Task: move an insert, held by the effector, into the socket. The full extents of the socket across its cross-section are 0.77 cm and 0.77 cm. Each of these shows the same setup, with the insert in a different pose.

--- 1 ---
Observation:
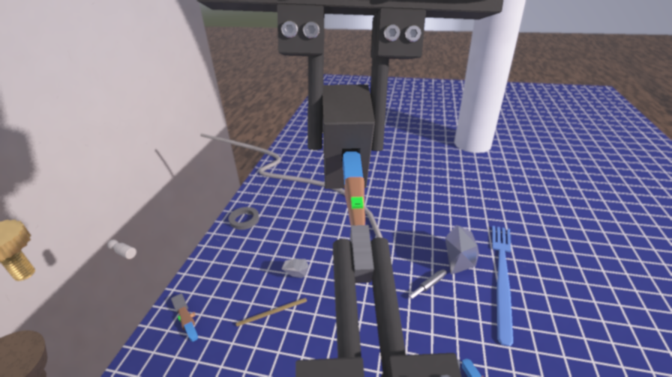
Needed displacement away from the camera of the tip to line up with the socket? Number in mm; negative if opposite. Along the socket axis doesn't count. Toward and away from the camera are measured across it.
0.0

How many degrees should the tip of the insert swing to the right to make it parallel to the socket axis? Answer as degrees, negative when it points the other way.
0

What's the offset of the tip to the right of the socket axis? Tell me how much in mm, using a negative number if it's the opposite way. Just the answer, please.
0.0

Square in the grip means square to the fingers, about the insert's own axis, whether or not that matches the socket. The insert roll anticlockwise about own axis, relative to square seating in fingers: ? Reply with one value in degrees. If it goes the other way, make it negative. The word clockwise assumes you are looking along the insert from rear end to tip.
0
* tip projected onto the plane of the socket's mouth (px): x=350, y=154

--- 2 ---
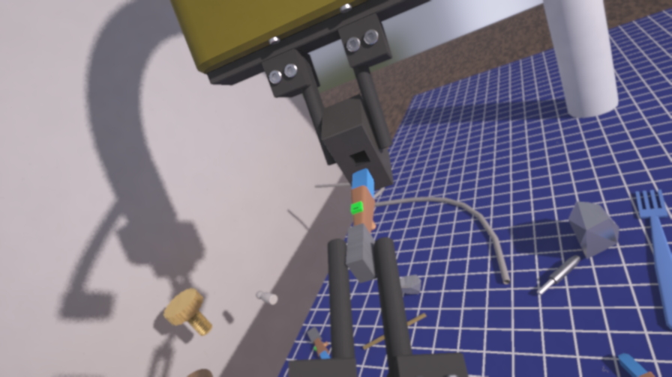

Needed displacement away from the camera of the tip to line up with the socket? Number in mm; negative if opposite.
0.8

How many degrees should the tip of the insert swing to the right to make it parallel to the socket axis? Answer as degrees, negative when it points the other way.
-3

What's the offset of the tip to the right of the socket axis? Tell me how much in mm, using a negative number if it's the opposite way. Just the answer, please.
1.1

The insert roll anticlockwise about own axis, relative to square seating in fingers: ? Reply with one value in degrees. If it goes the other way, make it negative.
28
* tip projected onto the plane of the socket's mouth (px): x=362, y=157

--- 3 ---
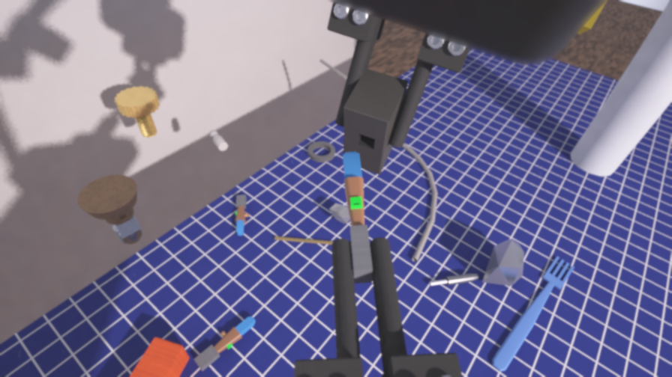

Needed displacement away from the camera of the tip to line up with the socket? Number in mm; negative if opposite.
4.0

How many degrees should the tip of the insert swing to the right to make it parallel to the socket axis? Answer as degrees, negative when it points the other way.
23

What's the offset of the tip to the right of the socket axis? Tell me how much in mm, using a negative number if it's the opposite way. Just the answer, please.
-3.3

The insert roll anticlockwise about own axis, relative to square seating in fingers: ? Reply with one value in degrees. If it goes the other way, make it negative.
4
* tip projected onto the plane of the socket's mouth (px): x=362, y=133

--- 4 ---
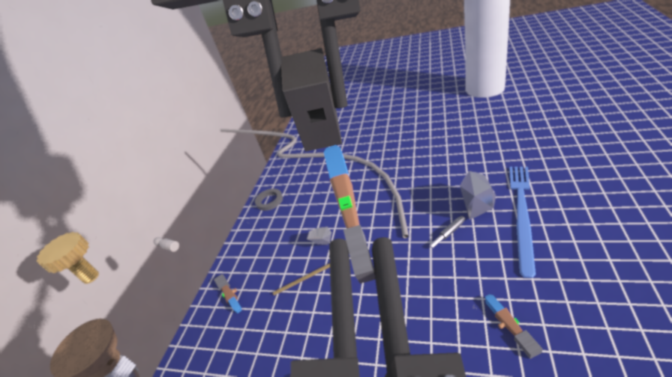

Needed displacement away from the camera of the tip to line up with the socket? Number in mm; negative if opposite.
5.3

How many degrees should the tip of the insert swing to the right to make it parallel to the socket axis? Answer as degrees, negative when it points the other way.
5

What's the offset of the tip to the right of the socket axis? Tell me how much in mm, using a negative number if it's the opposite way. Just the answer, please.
4.6

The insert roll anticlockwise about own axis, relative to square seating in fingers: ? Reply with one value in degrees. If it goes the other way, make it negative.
14
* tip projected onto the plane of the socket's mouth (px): x=325, y=105

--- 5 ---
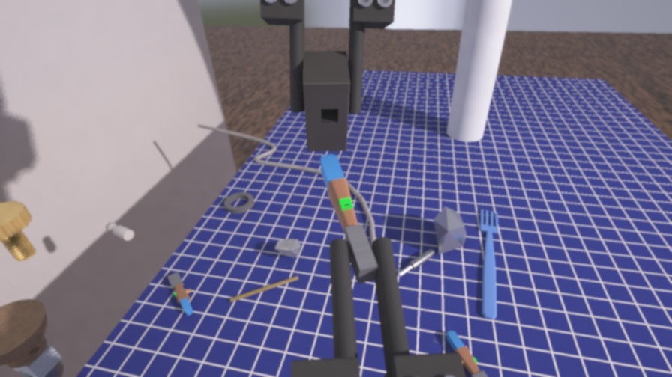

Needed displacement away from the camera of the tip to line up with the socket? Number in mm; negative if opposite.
-2.8

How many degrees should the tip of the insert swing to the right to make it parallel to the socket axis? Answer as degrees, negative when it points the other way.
12

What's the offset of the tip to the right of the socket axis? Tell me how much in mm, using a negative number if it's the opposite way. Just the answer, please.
-2.2

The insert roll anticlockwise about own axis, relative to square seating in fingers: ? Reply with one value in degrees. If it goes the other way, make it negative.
-1
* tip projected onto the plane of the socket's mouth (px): x=325, y=120
